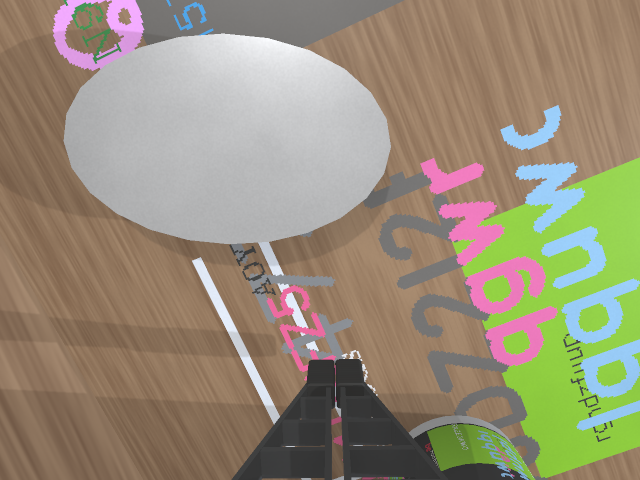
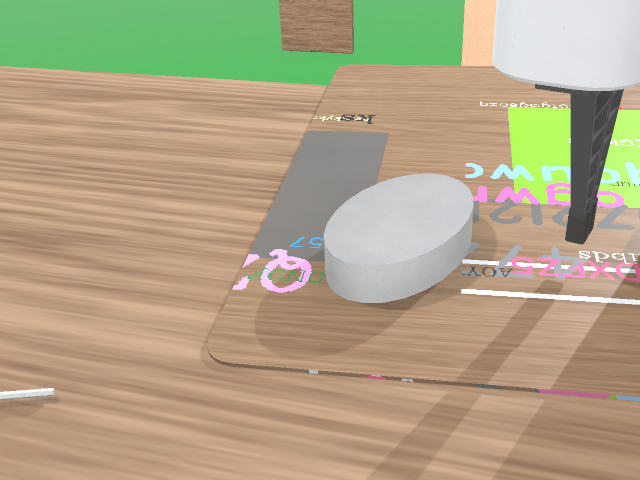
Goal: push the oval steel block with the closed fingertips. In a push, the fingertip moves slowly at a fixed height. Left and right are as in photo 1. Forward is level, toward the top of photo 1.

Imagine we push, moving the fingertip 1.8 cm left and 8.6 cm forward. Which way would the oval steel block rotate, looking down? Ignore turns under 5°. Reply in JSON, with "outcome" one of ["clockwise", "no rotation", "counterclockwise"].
{"outcome": "counterclockwise"}

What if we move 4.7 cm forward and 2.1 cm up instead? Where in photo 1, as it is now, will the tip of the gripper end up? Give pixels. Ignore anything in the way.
[337, 254]
